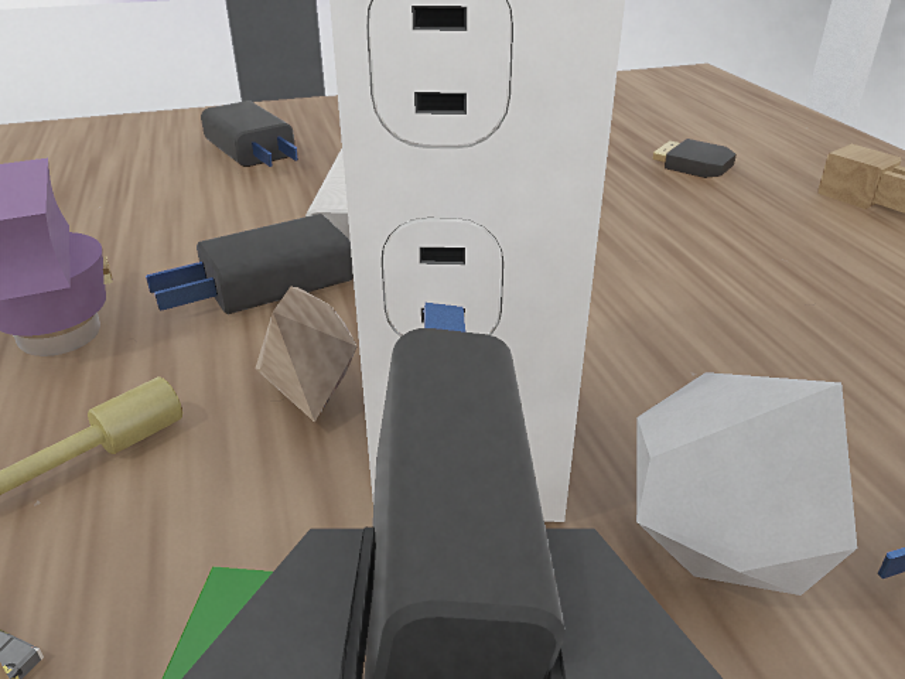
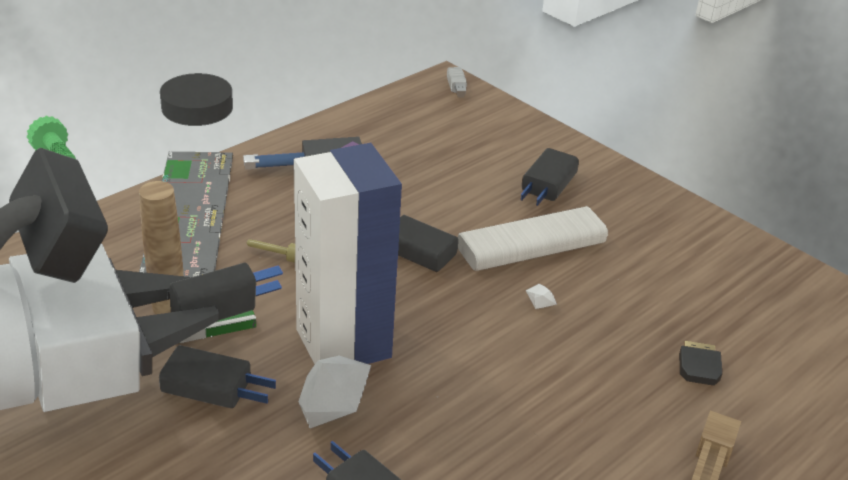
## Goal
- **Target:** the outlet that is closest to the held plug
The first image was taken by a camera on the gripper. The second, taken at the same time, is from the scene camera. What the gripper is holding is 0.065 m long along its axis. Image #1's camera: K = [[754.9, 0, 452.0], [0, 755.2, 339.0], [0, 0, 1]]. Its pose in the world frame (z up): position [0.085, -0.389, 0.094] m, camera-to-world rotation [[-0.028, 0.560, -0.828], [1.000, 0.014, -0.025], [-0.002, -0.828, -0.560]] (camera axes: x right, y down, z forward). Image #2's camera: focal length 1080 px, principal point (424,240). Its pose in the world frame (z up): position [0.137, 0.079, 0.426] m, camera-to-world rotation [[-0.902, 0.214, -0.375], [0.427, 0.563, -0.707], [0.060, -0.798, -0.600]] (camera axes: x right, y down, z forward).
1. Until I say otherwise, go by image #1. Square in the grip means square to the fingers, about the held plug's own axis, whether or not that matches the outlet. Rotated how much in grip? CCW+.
-9.5°
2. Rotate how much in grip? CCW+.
+9.5°
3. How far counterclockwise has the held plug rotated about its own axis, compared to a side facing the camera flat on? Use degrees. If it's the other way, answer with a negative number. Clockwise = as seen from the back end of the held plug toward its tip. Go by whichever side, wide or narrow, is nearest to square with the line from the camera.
-11.4
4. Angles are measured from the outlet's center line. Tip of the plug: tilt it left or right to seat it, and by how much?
Right by 5.4°
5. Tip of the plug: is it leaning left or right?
Left.
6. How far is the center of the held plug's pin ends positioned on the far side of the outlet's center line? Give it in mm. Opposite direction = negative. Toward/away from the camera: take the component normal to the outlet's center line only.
1.6
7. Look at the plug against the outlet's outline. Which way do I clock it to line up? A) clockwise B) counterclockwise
B
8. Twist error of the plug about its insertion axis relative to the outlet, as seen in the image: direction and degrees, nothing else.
clockwise 9.7°
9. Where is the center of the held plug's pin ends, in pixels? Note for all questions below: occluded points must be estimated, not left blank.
(437,338)
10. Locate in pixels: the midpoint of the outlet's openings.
(442,286)
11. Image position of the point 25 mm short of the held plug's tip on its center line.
(442,437)
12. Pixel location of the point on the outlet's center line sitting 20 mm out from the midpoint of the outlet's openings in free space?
(435,348)
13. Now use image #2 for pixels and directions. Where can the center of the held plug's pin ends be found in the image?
(280,277)
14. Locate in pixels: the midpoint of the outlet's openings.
(304,269)
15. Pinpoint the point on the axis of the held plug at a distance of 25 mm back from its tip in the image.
(240,288)
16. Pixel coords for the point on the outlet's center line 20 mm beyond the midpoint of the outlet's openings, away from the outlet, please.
(272,276)
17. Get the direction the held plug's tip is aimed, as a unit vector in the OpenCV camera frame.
[0.87, -0.26, 0.43]
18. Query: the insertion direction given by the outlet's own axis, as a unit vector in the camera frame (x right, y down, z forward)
[0.91, -0.20, 0.36]
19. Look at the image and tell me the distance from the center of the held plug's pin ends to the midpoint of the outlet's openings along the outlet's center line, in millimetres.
14.8
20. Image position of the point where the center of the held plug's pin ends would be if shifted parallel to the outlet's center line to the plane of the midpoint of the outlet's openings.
(304,271)
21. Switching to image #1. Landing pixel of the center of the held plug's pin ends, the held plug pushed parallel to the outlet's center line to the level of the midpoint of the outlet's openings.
(442,294)
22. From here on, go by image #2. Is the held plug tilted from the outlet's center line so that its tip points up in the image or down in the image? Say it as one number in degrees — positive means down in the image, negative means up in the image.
-3.6
